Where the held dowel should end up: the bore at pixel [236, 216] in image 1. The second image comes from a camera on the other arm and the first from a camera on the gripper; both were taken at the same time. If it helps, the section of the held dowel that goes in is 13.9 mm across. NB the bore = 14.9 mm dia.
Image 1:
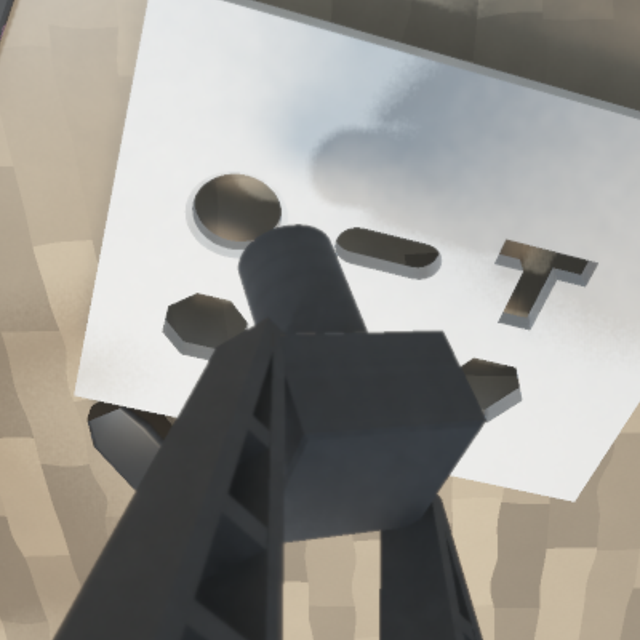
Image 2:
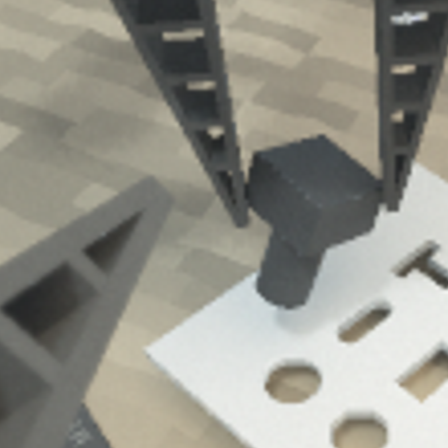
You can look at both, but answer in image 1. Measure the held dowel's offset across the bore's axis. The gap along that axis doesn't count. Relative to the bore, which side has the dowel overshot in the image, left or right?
Right
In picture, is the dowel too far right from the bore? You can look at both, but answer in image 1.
Yes
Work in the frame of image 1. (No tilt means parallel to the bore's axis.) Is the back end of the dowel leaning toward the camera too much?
No
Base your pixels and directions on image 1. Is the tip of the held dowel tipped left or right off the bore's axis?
left
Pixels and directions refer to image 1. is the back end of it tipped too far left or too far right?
right
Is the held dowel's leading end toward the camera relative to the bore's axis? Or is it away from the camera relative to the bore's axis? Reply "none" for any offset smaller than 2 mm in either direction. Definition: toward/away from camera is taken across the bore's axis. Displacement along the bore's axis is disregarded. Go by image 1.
toward
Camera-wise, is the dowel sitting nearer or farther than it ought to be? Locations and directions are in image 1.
nearer
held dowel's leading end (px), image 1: (285, 259)
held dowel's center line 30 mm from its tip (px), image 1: (349, 436)
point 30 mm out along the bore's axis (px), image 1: (216, 331)
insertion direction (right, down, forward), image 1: [0.00, -0.55, 0.83]
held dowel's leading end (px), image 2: (282, 289)
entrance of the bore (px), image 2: (292, 378)
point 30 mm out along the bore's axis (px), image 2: (281, 302)
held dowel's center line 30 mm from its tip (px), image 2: (314, 193)
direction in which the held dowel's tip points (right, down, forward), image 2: [-0.35, 0.72, 0.60]
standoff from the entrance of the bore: 21.8 mm
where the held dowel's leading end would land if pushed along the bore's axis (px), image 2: (290, 344)
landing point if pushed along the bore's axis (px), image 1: (292, 183)
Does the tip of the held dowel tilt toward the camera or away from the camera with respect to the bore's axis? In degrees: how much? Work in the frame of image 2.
toward, 6 degrees
